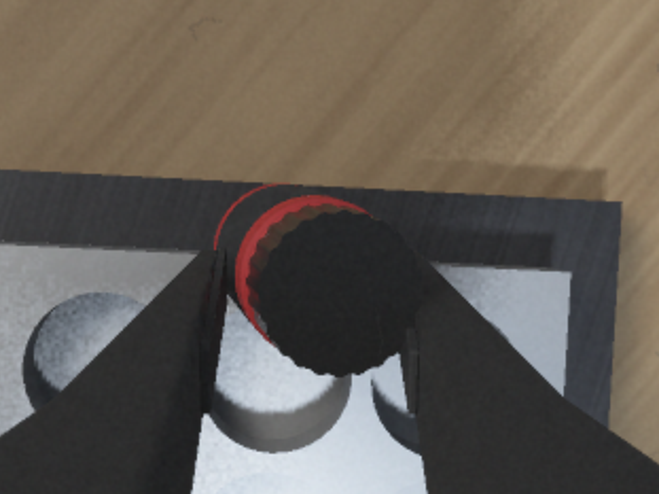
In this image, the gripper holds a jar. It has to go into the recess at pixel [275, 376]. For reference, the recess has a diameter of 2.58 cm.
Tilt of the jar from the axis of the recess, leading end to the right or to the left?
left

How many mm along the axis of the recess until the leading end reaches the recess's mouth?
Can't tell exactly from nearly end-on: probably 0 to 9 mm. A look from the side would settle it.
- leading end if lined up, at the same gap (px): (276, 381)

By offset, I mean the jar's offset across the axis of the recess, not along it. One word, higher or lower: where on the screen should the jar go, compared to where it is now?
lower

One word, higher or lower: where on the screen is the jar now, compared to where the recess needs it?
higher
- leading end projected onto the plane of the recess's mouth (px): (278, 249)

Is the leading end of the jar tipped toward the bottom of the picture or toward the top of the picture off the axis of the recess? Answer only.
up

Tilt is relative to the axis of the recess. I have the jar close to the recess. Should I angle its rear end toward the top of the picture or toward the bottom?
Top
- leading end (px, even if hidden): (279, 250)
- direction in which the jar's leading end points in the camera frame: [-0.17, -0.11, 0.98]
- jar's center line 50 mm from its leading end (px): (340, 293)
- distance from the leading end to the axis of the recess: 21.4 mm
